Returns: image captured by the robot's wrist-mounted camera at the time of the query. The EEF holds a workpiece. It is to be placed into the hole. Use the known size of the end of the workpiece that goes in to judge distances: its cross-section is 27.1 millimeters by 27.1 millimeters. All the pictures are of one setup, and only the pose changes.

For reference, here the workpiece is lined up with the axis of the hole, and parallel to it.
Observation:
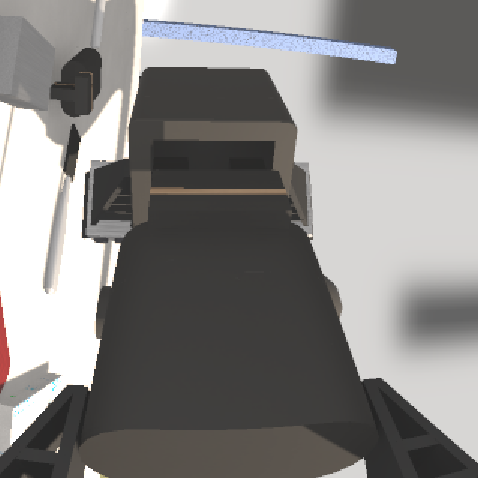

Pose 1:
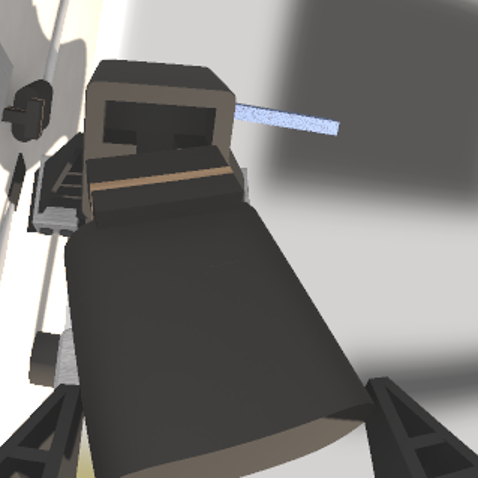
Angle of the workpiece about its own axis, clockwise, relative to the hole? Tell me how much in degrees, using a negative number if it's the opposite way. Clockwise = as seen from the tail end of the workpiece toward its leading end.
-6
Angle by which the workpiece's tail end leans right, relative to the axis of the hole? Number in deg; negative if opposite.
9
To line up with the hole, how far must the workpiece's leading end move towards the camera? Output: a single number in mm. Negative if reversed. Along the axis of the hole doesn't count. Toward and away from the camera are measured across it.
0.2
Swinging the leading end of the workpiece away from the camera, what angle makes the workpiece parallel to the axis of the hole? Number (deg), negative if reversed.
17
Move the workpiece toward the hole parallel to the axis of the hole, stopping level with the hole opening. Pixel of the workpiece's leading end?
(147, 158)

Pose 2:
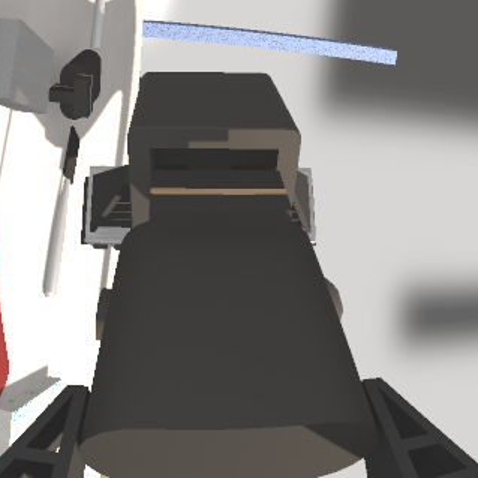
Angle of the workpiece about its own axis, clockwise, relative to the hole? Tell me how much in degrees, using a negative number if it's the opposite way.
0
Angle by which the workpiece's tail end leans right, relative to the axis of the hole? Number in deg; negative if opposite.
0
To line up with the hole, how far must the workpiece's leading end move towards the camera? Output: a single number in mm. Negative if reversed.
-0.1
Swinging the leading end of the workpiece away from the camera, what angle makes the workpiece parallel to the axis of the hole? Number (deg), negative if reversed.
0
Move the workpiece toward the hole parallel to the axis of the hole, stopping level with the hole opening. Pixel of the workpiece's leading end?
(212, 202)
